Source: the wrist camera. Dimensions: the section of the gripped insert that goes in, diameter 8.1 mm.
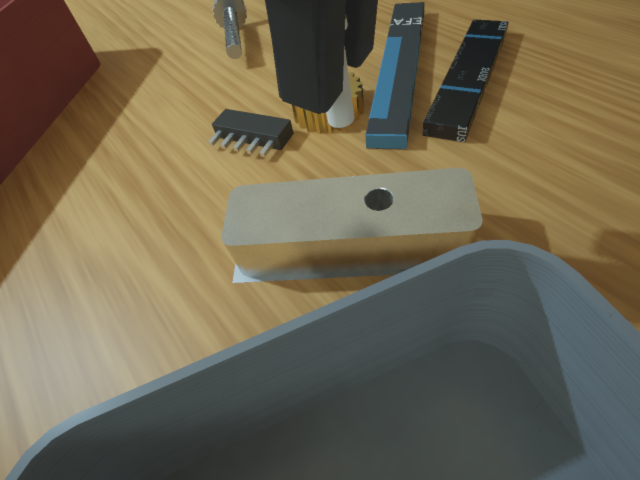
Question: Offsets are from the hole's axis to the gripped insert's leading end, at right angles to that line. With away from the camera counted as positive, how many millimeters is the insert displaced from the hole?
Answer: 4.5 mm

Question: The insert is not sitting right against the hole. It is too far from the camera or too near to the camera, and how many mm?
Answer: Too far from the camera, by 4.5 mm.

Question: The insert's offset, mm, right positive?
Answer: -9.9 mm

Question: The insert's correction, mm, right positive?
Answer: 9.9 mm

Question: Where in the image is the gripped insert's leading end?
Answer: (341, 119)

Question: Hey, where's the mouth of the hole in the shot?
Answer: (378, 199)

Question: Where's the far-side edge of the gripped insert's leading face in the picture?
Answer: (340, 110)

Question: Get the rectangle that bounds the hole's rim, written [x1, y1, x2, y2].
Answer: [364, 188, 393, 210]

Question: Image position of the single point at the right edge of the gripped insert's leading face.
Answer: (354, 117)

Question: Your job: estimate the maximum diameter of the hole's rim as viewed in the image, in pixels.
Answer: 29

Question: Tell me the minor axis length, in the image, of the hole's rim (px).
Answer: 22

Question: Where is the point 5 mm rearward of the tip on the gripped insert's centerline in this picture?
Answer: (338, 105)

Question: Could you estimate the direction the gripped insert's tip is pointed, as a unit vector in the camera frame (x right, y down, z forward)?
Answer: [0.18, 0.59, 0.79]

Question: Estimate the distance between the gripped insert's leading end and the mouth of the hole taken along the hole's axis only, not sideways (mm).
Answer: 34.4

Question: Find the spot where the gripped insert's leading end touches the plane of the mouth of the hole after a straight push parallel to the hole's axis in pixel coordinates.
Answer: (350, 192)

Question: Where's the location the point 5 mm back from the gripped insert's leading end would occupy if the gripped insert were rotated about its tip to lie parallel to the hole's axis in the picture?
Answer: (339, 105)

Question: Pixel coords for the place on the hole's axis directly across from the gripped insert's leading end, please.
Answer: (375, 125)
